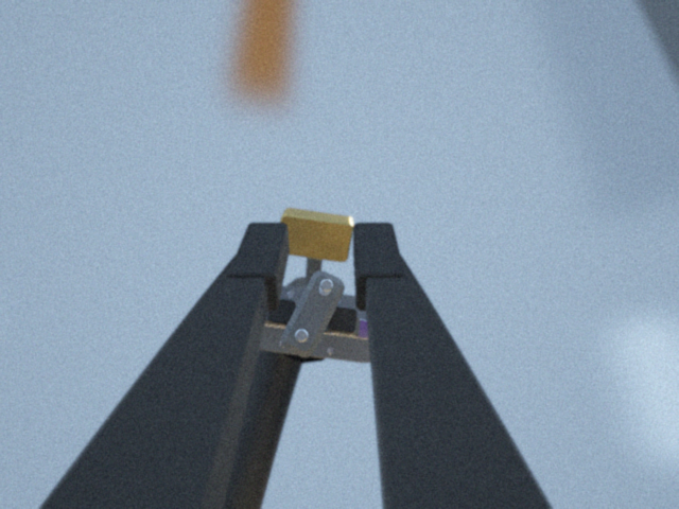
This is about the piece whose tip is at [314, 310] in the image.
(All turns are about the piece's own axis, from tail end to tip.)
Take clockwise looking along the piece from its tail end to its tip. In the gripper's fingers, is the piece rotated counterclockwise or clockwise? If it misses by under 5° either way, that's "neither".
Counterclockwise
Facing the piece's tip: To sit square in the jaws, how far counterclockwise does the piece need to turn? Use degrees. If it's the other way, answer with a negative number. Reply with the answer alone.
19
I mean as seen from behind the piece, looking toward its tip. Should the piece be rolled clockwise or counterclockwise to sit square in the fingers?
Clockwise
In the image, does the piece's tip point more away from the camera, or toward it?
Toward
